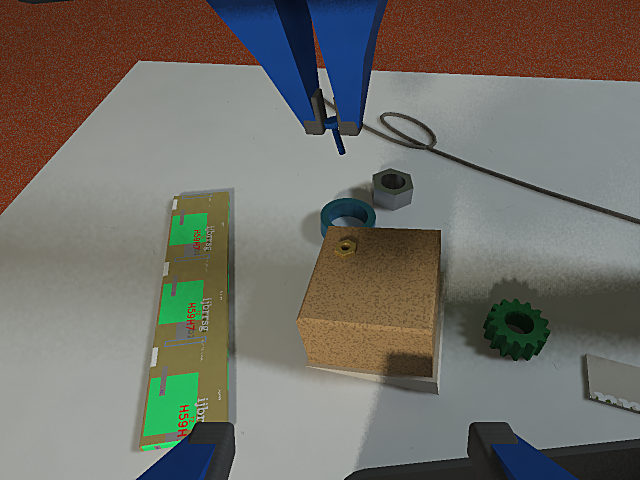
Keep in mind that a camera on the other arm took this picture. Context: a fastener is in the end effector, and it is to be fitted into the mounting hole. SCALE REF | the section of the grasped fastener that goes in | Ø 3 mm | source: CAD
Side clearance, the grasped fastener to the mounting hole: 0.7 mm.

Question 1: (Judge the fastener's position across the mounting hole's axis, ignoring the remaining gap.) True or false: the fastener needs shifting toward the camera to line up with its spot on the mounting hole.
True
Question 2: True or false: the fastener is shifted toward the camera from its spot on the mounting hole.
False
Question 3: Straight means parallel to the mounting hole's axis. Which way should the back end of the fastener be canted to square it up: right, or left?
It should be canted right.
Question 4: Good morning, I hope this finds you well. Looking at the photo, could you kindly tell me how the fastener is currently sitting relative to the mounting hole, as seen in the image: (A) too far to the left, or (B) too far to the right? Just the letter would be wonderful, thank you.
B
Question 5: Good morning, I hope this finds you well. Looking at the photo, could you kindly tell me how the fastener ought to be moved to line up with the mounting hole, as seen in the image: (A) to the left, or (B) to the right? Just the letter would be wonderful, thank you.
A
